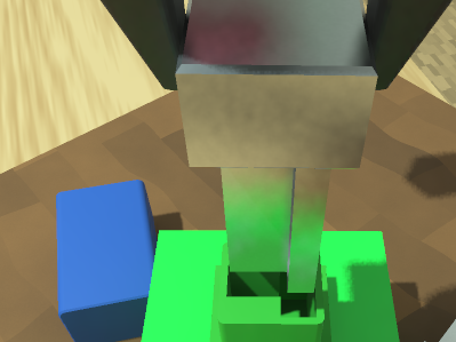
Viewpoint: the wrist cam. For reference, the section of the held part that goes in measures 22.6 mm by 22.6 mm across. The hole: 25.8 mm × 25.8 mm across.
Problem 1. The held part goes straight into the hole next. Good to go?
Yes. It's lined up and straight, so push it straight in.
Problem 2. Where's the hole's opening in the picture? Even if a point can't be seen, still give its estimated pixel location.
[271, 280]
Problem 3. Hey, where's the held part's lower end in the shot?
[271, 259]
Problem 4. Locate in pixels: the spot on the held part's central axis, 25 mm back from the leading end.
[272, 193]
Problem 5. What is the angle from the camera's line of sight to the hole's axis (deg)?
37
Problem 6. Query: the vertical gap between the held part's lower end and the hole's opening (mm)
10.6
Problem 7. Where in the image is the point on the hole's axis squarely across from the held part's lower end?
[271, 257]
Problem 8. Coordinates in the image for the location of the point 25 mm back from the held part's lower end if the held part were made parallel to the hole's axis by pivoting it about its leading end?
[271, 192]
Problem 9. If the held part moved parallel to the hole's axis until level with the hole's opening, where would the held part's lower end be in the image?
[271, 282]
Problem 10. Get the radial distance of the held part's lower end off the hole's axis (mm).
0.6
